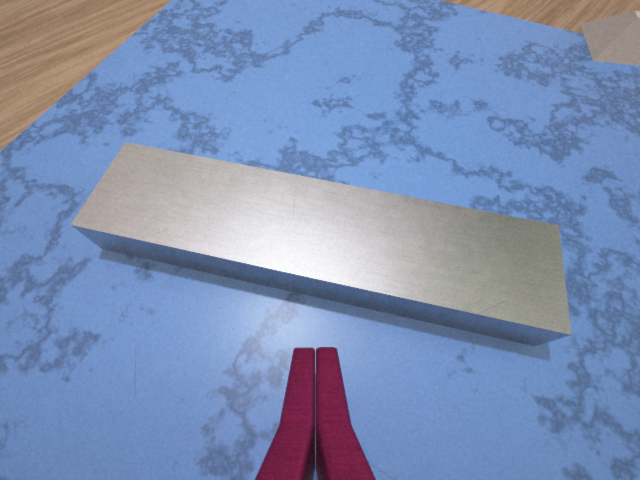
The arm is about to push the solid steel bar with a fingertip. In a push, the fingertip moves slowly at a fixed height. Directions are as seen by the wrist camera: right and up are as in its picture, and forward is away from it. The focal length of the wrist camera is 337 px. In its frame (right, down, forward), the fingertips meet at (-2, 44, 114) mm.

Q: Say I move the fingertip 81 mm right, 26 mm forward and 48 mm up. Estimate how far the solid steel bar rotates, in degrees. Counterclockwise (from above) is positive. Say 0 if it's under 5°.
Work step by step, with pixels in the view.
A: The push goes from (315, 370) to (510, 229).
In the view, it goes mostly right.
The center of mass is at (317, 237).
The push's line passes below the center of mass.
Pushing right, below the center of mass, turns it counterclockwise.
Answer: 22
